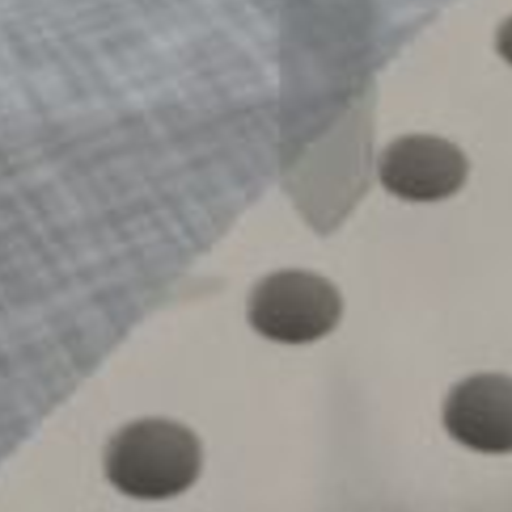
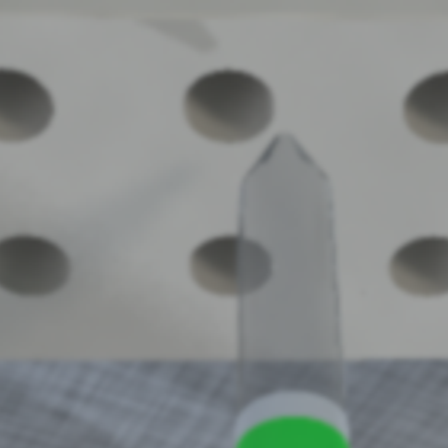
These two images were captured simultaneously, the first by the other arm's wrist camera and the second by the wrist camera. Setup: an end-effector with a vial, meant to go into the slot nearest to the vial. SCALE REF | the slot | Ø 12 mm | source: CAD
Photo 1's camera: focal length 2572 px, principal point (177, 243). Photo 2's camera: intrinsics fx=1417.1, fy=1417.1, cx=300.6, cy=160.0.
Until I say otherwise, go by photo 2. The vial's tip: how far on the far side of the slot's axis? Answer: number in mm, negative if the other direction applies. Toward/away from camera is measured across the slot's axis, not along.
-0.4

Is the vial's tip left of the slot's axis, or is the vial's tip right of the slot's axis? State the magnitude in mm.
right, 7.0 mm

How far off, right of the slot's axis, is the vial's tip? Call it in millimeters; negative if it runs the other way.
7.0

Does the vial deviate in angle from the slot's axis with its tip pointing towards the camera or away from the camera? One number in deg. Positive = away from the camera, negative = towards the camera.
-0.1
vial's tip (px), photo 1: (324, 228)
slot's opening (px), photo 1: (293, 305)
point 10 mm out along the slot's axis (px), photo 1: (293, 252)
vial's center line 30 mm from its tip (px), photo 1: (327, 52)
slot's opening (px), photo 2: (229, 107)
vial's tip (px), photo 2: (284, 141)
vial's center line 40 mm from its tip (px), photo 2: (290, 386)
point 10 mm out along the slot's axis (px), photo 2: (227, 156)
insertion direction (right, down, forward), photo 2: [-0.02, -0.64, 0.77]
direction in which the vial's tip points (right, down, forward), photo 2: [-0.02, -0.64, 0.77]
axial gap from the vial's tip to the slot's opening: 7.5 mm
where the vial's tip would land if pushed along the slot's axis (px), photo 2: (283, 104)
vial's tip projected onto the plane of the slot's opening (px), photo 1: (323, 268)
